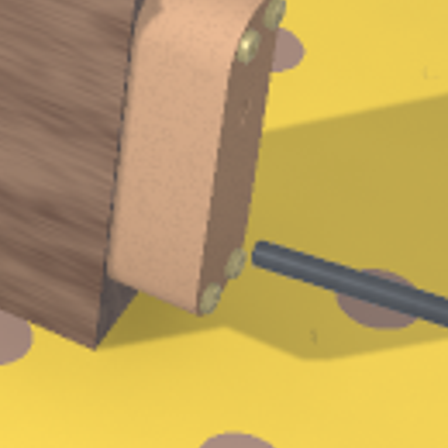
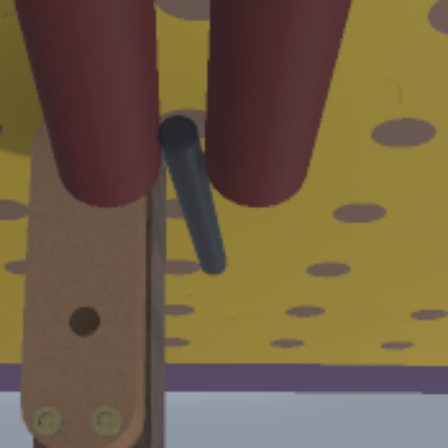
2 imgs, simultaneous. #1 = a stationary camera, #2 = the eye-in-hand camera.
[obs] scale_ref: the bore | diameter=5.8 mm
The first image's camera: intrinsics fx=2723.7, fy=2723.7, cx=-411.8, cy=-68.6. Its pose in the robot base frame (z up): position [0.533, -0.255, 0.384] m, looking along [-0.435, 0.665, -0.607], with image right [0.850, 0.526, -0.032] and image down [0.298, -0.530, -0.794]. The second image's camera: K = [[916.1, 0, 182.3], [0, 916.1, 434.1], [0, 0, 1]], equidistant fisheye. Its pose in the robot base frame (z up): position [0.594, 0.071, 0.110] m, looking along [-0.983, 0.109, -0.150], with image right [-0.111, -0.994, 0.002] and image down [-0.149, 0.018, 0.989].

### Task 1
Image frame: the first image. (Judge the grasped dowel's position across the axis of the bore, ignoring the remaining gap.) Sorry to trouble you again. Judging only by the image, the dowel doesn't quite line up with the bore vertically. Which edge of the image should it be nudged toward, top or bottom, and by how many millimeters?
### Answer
Top, 21.2 mm
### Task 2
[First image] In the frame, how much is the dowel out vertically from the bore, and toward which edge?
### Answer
21.2 mm, toward the bottom edge
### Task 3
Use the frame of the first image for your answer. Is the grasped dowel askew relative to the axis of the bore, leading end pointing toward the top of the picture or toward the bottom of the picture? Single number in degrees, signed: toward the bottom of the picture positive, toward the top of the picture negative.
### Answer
5
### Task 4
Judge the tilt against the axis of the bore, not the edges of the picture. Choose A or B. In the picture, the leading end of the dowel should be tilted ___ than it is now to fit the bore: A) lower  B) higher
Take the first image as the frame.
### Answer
B
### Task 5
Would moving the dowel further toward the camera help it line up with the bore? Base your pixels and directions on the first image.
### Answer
No
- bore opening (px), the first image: (242, 114)
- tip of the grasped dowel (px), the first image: (254, 251)
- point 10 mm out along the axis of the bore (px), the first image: (295, 135)
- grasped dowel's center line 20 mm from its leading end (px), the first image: (370, 288)
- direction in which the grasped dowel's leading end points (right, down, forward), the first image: [-0.84, -0.25, 0.48]
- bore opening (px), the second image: (84, 321)
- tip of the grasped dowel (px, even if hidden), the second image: (213, 263)
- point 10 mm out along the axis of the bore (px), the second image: (75, 306)
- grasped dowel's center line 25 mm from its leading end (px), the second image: (201, 218)
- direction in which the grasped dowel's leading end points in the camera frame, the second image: [0.11, 0.08, 0.99]
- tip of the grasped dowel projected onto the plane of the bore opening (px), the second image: (215, 288)
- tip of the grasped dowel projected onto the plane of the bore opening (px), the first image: (177, 220)
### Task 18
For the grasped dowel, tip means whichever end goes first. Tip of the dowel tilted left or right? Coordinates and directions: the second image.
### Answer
Right
